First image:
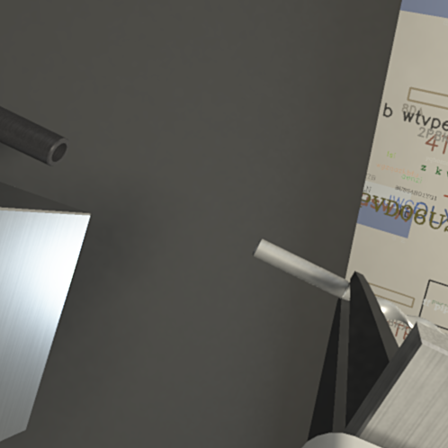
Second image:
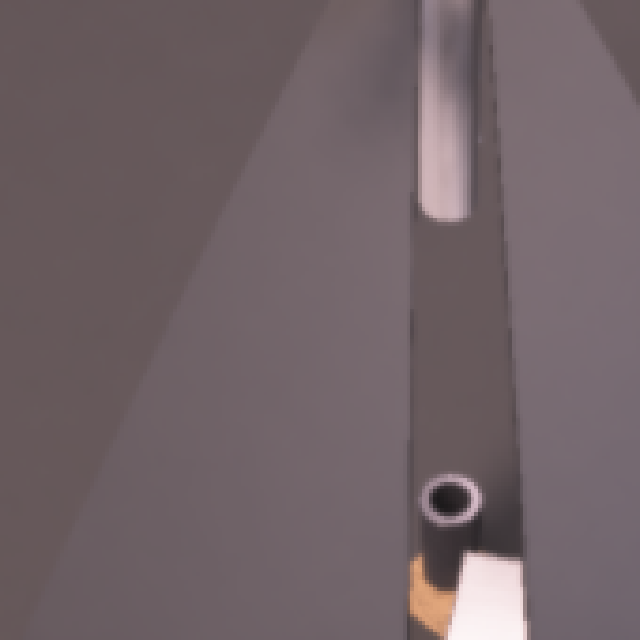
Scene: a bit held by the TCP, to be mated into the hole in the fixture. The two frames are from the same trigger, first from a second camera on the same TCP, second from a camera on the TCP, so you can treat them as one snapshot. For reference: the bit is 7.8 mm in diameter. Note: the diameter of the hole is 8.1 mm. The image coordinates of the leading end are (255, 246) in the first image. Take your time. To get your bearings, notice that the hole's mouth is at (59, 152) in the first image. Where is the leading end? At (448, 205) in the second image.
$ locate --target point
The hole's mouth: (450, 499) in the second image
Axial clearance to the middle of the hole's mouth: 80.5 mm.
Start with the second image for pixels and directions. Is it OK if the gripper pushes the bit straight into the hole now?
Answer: Yes. It's lined up and straight, so guide it straight in.
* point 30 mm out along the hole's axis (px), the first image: (136, 189)
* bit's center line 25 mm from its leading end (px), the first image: (311, 273)
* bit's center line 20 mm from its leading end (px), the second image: (449, 94)
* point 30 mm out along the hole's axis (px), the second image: (449, 411)
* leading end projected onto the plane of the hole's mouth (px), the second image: (450, 498)
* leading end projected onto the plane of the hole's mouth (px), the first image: (59, 152)
